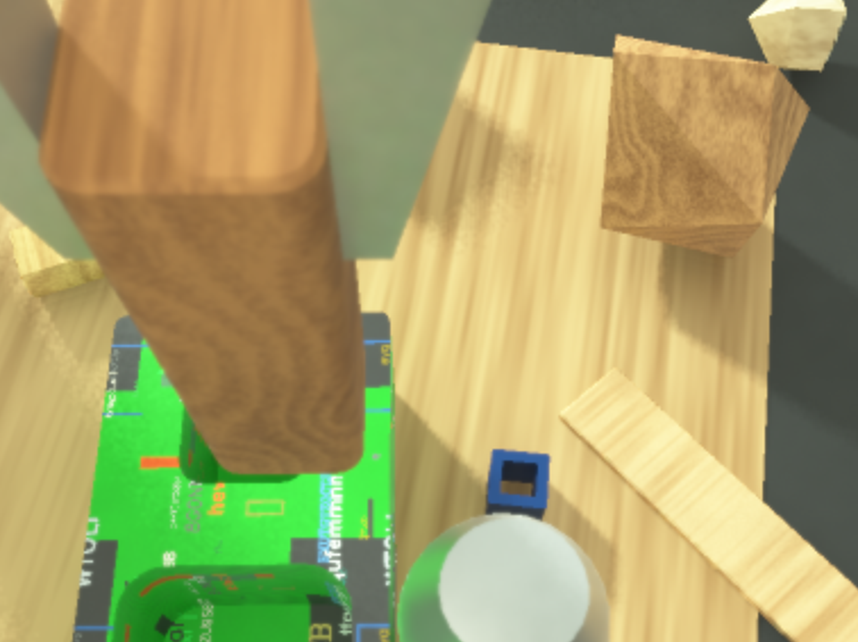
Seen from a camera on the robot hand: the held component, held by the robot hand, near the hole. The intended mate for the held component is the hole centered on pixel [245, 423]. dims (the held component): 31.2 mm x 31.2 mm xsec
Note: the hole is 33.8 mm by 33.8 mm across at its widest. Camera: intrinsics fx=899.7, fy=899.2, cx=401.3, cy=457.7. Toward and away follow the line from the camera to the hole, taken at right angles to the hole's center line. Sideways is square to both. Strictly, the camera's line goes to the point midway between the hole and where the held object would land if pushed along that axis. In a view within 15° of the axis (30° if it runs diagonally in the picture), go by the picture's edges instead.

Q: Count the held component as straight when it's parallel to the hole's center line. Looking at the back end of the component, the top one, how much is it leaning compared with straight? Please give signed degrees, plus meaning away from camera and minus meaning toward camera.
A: -3.3°
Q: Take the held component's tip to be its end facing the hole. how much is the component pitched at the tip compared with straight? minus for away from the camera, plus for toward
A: -3.3°
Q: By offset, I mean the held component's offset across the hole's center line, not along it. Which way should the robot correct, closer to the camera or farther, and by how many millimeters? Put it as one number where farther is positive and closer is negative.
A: +21.4 mm
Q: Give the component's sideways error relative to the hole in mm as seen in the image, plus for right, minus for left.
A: +11.5 mm
